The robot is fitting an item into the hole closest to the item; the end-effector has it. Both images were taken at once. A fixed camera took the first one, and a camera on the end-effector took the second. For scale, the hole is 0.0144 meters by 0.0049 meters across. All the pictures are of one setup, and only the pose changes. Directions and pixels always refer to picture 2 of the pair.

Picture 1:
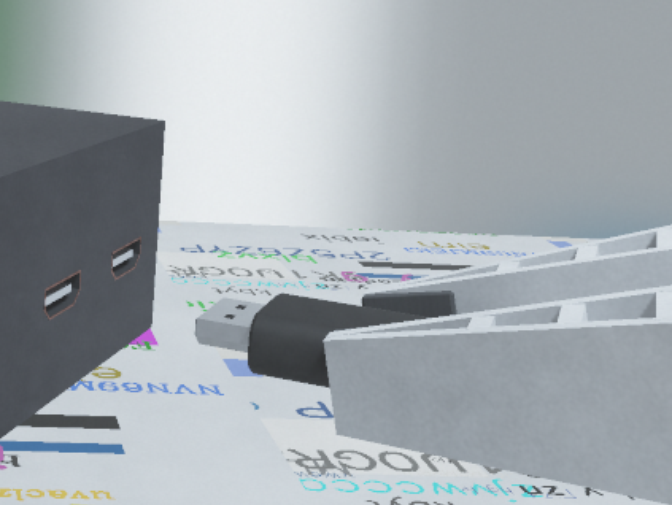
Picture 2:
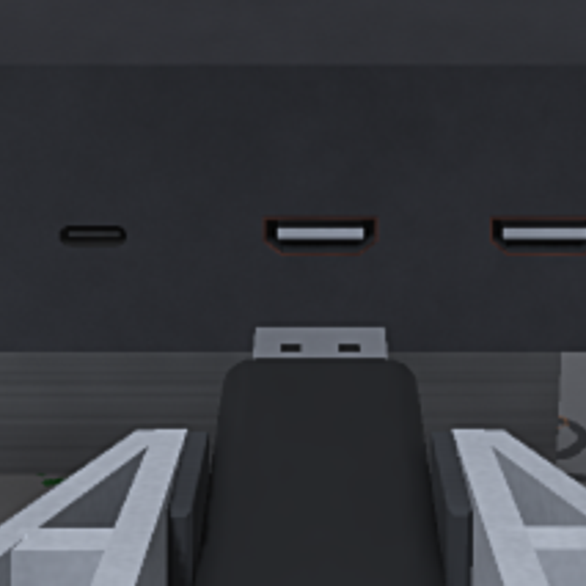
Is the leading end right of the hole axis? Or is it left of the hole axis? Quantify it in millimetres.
0 mm
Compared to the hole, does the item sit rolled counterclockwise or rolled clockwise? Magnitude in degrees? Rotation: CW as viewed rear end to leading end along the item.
0°
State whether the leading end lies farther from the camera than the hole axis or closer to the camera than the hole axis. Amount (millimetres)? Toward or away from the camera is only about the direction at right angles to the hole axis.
0 mm
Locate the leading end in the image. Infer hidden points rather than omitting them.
(320,344)
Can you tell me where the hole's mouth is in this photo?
(320,236)
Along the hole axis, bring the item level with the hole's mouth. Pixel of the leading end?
(320,236)

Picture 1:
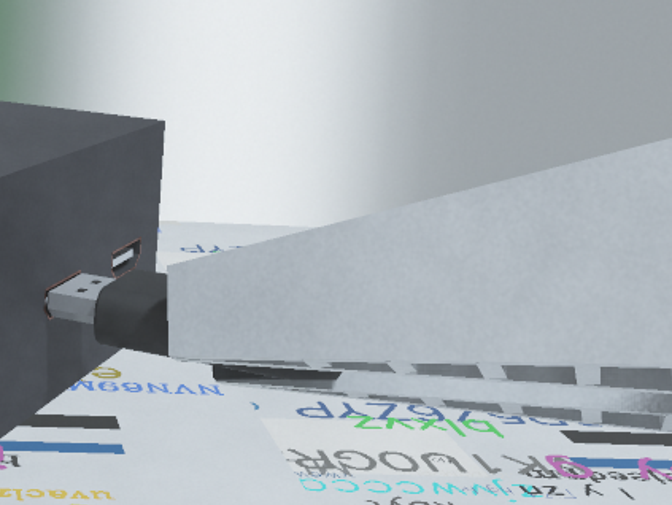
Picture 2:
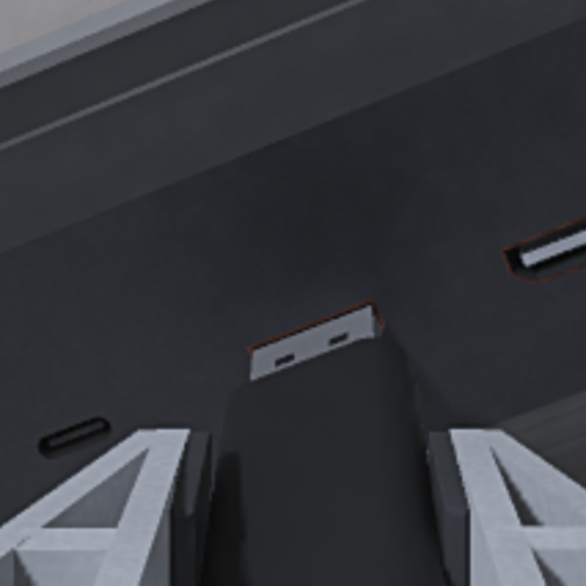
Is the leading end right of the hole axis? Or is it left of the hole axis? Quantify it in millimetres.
0 mm
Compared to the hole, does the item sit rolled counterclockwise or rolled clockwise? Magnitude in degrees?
0°
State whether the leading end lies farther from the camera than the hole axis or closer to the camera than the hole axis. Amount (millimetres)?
0 mm
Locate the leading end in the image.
(320,344)
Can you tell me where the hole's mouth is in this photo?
(319,343)
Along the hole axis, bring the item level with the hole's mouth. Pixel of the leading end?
(320,343)

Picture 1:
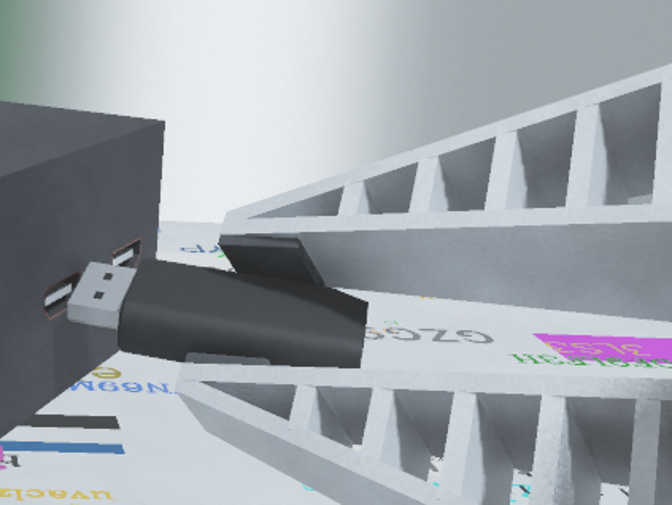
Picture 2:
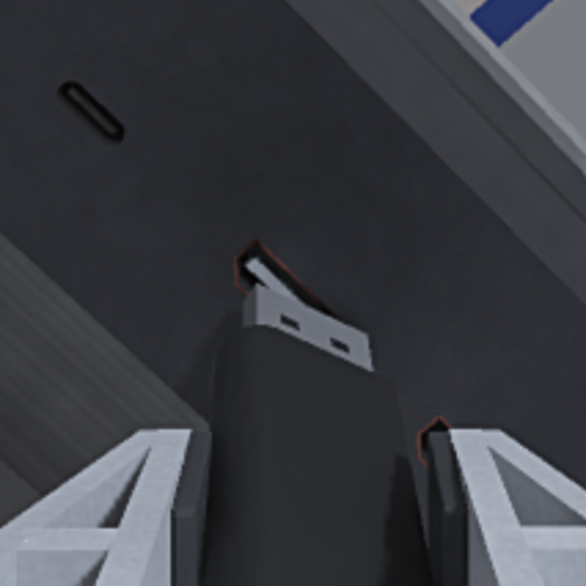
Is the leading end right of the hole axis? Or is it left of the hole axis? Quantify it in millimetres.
2 mm right
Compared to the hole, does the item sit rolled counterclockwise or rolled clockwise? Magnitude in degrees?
15° counterclockwise
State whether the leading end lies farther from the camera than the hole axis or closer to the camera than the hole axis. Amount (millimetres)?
2 mm farther
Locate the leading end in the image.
(301,322)
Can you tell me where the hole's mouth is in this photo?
(285,299)
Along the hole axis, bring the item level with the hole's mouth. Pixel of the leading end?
(301,314)

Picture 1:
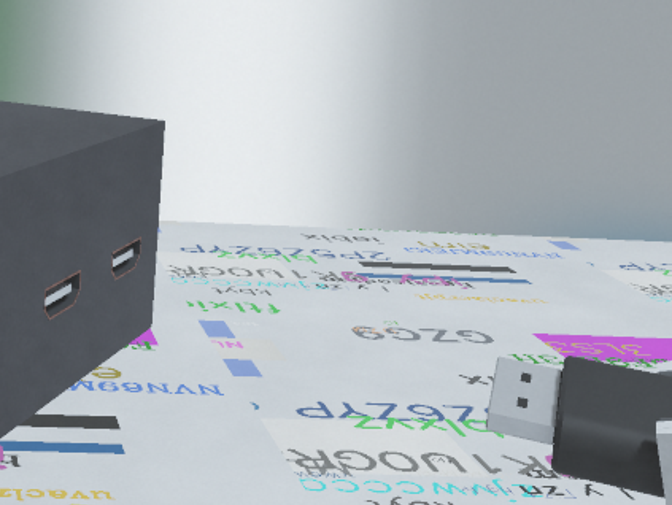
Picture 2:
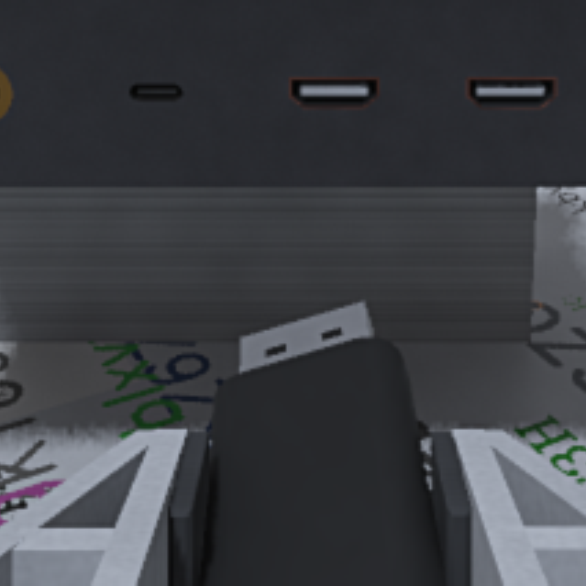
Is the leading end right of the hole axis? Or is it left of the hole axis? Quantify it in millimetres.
4 mm left
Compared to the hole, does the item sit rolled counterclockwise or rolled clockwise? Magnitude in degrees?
17° counterclockwise
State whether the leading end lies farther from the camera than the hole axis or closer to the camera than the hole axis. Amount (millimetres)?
3 mm farther
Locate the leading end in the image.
(308,335)
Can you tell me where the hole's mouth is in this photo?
(333,92)
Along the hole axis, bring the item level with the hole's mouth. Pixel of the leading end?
(313,107)

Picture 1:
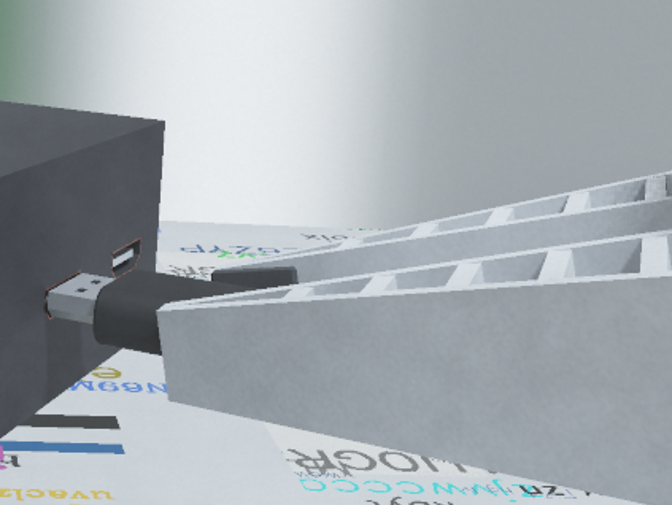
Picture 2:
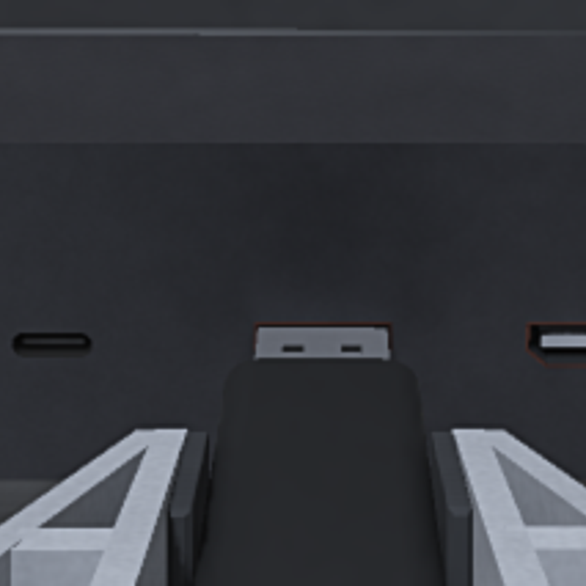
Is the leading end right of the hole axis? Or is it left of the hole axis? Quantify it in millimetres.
0 mm
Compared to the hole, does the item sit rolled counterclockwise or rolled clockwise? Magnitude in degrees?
0°
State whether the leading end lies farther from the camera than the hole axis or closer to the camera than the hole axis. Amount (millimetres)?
0 mm
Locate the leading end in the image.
(322,345)
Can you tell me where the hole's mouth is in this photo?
(323,344)
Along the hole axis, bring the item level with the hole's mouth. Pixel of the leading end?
(322,344)
